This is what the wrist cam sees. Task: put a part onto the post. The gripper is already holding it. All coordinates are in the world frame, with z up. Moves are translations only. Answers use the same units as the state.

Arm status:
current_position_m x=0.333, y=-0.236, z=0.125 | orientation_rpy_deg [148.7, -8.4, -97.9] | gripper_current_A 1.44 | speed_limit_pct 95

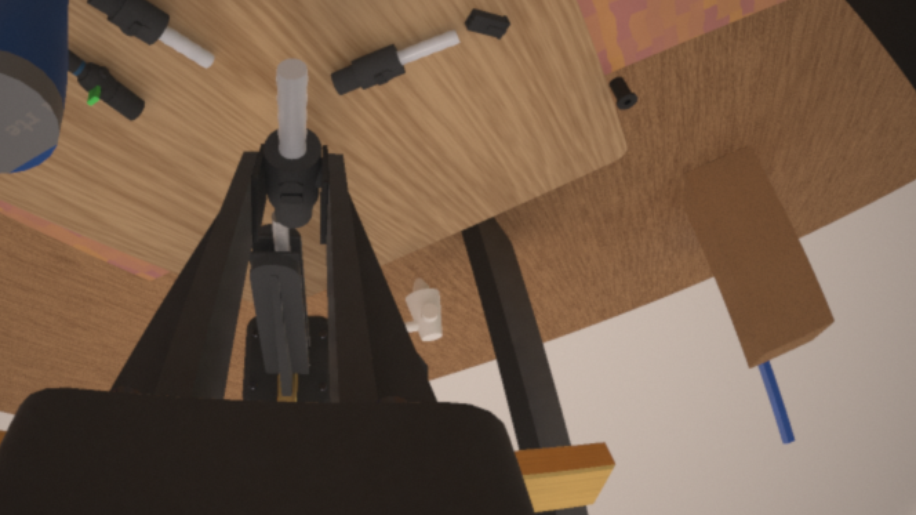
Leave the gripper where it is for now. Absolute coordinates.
x=0.333, y=-0.236, z=0.125
